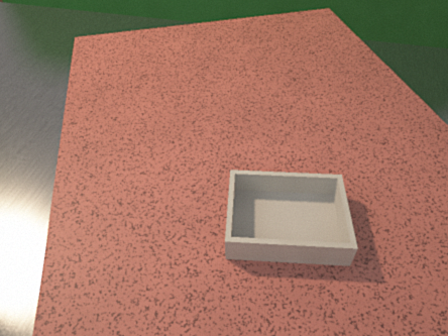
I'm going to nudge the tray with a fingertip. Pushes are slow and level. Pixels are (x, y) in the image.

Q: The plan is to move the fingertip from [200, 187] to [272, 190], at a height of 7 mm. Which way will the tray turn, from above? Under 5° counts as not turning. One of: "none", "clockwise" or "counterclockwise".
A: clockwise
